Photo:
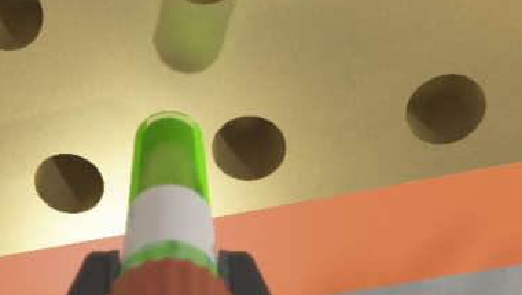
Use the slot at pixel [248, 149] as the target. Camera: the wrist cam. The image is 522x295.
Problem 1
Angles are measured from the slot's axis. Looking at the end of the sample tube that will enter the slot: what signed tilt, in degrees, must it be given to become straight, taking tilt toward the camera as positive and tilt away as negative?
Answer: 7°
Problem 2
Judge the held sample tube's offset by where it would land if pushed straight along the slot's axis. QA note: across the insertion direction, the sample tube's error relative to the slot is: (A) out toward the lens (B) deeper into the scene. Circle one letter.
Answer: A
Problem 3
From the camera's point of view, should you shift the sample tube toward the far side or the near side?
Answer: The far side
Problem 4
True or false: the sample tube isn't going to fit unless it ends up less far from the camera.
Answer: False
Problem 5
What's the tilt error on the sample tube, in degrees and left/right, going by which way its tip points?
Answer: 4° left
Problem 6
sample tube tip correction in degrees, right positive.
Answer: 4
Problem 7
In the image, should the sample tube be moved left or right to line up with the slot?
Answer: Right
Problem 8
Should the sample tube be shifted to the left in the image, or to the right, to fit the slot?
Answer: It should be shifted to the right.
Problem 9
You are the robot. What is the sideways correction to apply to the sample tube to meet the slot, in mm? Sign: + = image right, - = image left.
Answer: +14.2 mm
